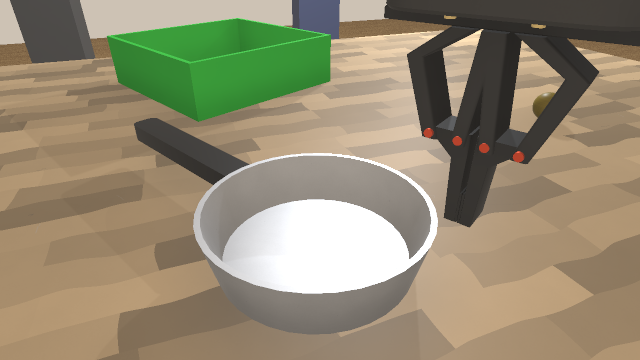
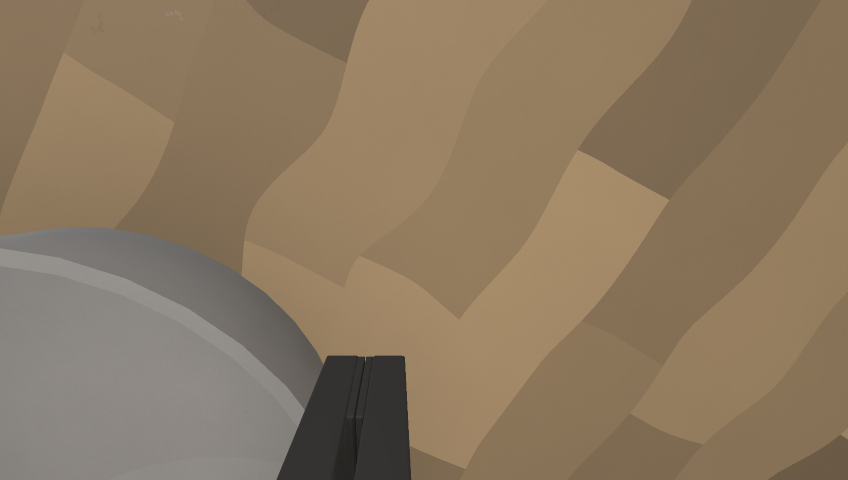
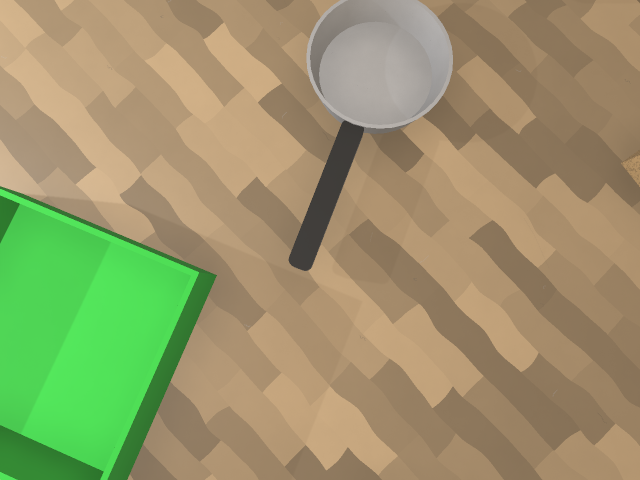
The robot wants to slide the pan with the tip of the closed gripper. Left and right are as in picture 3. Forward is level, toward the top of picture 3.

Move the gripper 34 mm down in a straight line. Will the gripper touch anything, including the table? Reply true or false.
true
